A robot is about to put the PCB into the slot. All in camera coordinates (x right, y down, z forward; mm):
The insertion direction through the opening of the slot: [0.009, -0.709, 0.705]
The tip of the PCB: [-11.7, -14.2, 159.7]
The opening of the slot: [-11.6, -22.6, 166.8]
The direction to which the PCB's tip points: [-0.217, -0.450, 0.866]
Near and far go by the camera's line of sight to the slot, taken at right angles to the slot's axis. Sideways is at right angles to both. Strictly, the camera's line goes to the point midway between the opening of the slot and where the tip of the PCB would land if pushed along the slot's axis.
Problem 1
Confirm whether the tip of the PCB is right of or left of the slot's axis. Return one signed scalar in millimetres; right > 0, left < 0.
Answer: 0.1

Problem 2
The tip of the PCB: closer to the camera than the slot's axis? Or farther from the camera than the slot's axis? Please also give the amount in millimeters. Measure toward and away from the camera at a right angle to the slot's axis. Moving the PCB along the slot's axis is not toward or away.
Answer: 0.9 mm farther

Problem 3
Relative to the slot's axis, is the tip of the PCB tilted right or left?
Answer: left

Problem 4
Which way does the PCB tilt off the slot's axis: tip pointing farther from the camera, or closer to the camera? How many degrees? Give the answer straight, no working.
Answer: 19° farther
